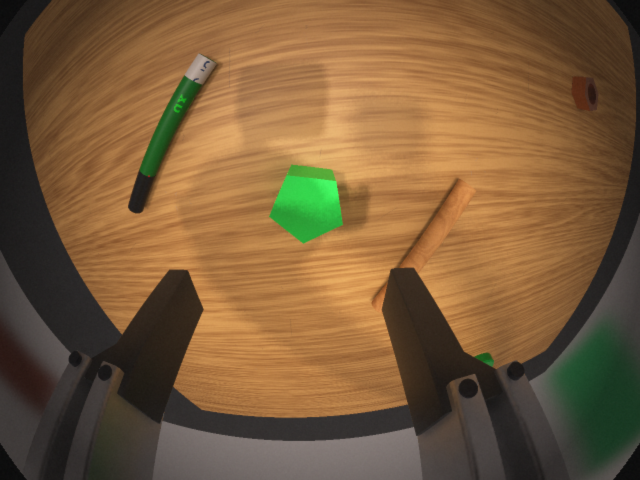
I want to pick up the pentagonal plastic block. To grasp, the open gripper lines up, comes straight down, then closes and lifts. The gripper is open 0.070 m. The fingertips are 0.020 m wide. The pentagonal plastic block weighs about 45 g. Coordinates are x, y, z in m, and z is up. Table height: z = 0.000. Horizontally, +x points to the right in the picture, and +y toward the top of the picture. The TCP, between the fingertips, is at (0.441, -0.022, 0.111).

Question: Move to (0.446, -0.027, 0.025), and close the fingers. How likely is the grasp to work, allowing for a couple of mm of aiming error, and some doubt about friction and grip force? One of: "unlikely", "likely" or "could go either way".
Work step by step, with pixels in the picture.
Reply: Open fingertips: (255, 211) and (358, 209)
Their height above the table: 0.025 m
Way in: clear.
The fingers overlap it by 0.007 m from their tips.
Width at the pads: 0.047 m
Once gripped, the pads press on it head-on.
Weight: about 45 g
Center of mass: (307, 200), 0.004 m horizontally from the middle of where it's gripped
The pads can hold that.
Answer: likely

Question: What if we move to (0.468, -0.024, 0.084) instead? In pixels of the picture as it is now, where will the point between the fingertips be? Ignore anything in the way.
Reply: (351, 256)

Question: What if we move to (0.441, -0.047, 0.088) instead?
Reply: (295, 300)

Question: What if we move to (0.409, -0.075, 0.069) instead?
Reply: (250, 308)

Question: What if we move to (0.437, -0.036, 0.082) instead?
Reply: (286, 275)
